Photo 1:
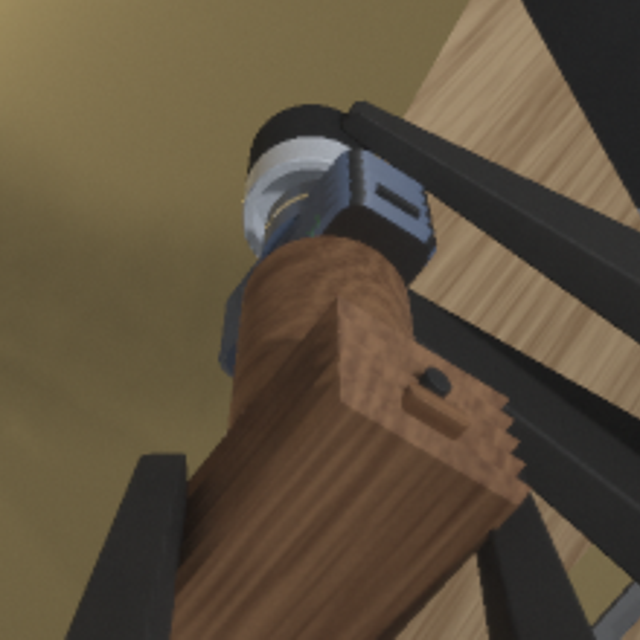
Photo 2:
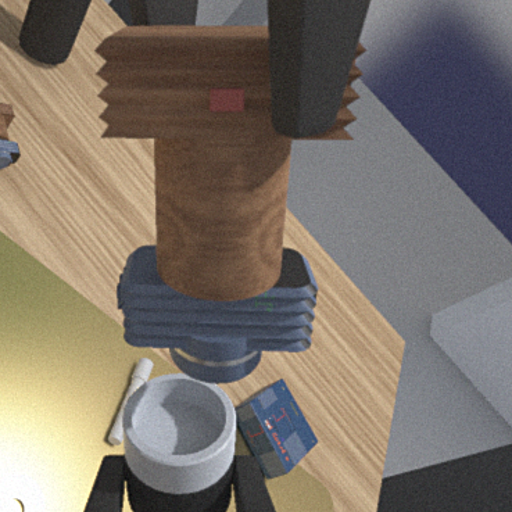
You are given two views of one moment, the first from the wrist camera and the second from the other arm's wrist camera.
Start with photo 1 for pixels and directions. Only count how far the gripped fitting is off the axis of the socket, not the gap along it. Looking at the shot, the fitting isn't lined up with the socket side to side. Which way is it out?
Right
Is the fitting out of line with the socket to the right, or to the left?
right
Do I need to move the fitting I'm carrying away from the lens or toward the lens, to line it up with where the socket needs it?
I need to move it away from the lens.
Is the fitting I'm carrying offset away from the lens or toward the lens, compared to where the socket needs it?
It's offset toward the lens.
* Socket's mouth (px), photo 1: (311, 221)
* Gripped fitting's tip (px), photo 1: (324, 229)
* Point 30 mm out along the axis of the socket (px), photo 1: (309, 325)
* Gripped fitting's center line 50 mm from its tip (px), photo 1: (327, 459)
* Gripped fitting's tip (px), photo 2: (215, 351)
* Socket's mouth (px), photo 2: (178, 413)
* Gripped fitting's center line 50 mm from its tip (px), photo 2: (222, 121)
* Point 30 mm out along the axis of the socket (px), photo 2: (178, 299)
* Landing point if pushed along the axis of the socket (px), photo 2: (213, 406)
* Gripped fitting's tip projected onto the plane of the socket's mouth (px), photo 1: (323, 183)
